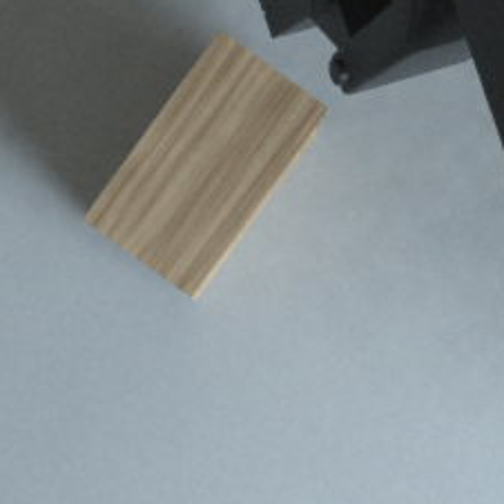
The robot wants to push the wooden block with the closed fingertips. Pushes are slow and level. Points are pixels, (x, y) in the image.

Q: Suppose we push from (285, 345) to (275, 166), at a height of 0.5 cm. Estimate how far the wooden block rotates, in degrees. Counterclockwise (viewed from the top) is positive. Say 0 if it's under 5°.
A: 28
